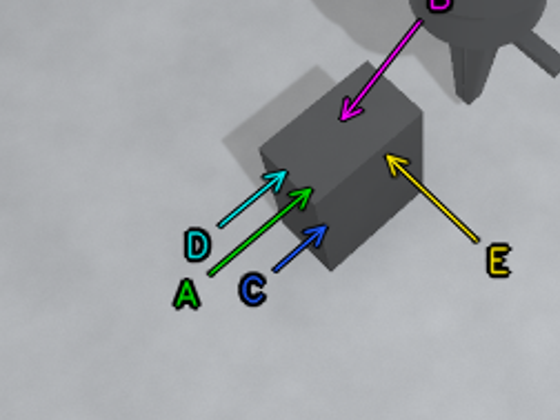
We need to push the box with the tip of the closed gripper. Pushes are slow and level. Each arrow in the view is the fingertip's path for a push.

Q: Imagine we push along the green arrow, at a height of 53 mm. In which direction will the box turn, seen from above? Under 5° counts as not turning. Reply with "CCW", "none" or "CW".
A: none
